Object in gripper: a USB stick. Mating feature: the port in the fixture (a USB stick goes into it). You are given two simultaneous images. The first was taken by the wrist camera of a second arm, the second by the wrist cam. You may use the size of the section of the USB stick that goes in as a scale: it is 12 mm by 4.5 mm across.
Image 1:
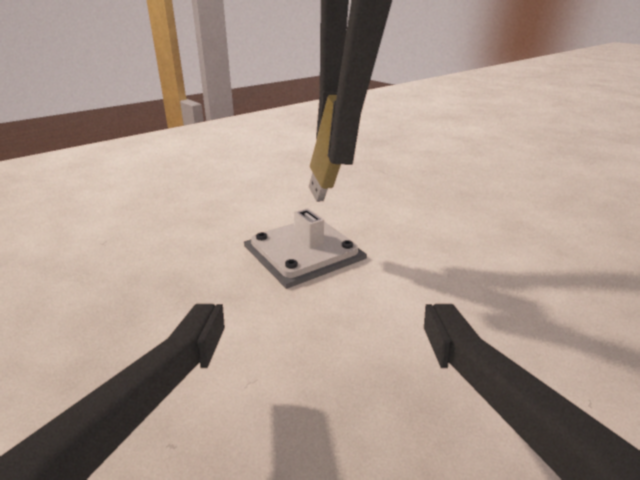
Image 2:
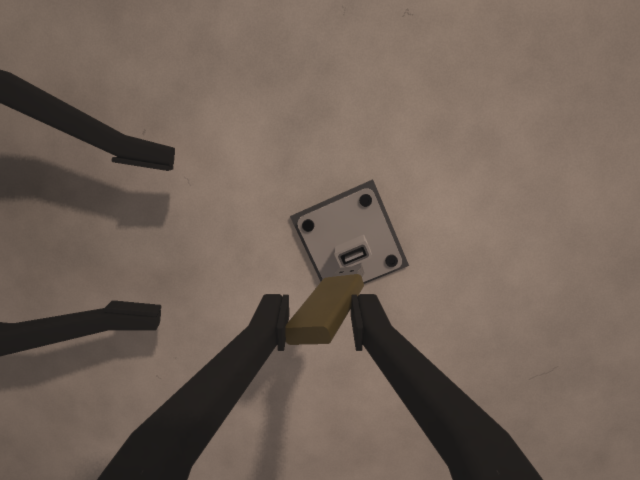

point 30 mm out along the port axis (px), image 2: (355, 274)
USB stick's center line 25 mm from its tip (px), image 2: (333, 296)
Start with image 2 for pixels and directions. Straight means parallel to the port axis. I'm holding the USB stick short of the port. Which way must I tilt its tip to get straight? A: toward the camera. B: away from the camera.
B
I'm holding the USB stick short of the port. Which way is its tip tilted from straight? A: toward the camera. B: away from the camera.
A
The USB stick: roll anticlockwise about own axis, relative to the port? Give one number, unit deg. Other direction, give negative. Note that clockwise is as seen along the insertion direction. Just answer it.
-8
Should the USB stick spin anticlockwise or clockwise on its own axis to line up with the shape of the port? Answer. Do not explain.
anticlockwise
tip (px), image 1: (316, 194)
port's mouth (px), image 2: (353, 255)
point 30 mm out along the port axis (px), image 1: (308, 163)
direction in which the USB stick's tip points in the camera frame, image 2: [0.38, -0.36, 0.85]
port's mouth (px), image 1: (308, 215)
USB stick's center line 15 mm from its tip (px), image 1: (322, 172)
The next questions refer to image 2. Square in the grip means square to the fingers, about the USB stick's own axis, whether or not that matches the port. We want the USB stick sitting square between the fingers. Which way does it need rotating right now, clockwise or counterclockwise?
It needs rotating clockwise, by 18°.
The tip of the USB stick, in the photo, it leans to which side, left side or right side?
right
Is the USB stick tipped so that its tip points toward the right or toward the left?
Its tip points toward the right.
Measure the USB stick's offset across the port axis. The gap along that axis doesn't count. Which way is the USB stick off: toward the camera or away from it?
Away from the camera, 3.5 mm.
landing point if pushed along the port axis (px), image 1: (315, 216)
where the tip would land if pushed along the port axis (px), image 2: (351, 262)
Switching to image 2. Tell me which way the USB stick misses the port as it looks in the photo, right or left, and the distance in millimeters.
Left, 1.4 millimeters
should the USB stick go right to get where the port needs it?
yes
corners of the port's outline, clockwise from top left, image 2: (339, 256), (363, 246), (367, 255), (343, 265)
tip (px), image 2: (351, 270)
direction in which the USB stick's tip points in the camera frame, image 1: [-0.23, 0.65, 0.72]
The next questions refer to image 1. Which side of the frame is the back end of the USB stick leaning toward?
Right
